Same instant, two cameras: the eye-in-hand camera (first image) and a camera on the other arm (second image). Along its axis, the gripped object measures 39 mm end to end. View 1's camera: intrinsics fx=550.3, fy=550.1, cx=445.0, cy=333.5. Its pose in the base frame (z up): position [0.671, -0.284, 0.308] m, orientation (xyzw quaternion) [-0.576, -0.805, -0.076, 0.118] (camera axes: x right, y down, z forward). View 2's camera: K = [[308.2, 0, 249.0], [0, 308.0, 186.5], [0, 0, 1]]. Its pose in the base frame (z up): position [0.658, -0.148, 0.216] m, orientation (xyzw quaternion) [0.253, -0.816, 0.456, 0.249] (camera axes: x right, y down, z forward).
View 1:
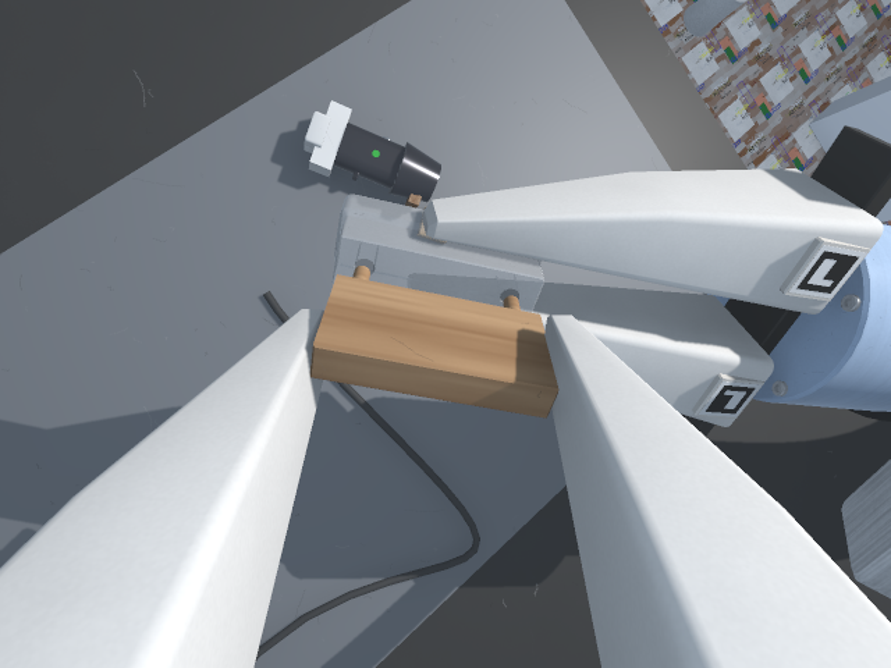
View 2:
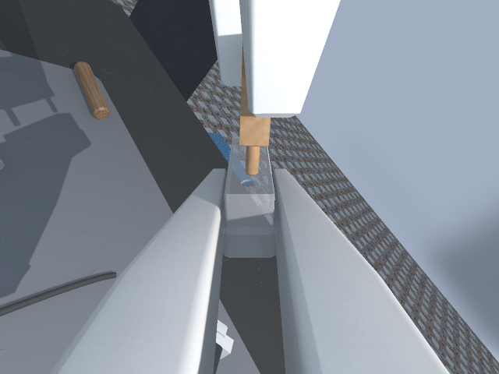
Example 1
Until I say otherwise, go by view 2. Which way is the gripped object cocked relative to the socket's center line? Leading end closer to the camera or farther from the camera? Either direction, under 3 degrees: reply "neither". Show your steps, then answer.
Leading end at (250, 152)
10 mm back along its center line: (251, 125)
If it were straight, that would be at (250, 125)
The difference has a component of 0.2 px farther from the camera
At about 0.81 px/mm, that's 0.2 / 0.81 = 0.2 mm
Its rear end leans asin(0.2 / 10) = 1° that way, so its leading end points closer to the camera
So: neither
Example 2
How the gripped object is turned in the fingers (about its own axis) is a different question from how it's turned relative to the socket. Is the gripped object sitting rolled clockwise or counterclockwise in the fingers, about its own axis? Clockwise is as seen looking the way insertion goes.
Clockwise
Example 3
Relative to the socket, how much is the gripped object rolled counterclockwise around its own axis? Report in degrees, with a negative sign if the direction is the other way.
1
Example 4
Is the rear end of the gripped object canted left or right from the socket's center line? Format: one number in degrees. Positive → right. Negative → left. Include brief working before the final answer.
Leading end at (250, 152)
10 mm back along its center line: (251, 125)
If it were straight, that would be at (250, 125)
The difference has a component of 1.2 px right
At about 2.82 px/mm, that's 1.2 / 2.82 = 0.4 mm
Its rear end leans asin(0.4 / 10) = 2° that way, so its leading end points left
So: 2
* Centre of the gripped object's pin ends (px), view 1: (437, 286)
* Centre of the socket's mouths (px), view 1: (438, 282)
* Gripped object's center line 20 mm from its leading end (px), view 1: (436, 330)
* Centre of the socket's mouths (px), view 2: (249, 159)
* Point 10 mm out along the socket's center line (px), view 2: (249, 133)
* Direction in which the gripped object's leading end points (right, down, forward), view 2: [-0.04, 0.89, 0.44]
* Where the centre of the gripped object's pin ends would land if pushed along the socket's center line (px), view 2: (250, 159)
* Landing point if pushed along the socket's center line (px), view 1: (437, 281)
